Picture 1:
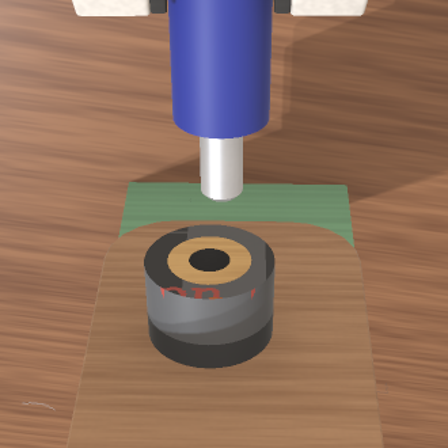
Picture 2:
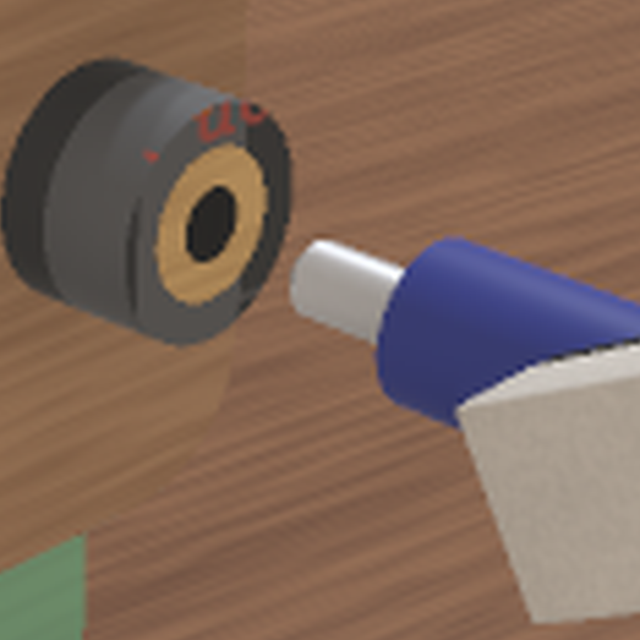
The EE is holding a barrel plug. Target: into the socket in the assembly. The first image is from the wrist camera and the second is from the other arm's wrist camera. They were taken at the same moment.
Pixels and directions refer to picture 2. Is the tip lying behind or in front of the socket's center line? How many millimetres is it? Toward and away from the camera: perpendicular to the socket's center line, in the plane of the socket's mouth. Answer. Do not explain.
1.5 mm in front

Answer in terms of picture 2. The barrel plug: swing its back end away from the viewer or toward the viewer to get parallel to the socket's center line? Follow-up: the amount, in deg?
0°
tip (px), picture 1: (221, 194)
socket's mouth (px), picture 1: (209, 260)
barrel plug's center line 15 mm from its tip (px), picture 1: (221, 85)
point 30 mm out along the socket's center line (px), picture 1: (205, 49)
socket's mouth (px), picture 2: (211, 224)
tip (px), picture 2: (307, 274)
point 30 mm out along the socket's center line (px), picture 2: (551, 349)
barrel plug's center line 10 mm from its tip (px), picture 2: (420, 318)
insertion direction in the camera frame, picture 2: [-0.75, -0.30, 0.59]
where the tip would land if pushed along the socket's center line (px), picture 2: (194, 232)
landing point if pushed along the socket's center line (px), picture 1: (222, 259)

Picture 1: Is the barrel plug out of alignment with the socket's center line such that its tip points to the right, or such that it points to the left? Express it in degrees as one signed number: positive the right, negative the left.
0

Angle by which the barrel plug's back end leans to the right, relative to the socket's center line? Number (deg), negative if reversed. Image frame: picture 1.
0
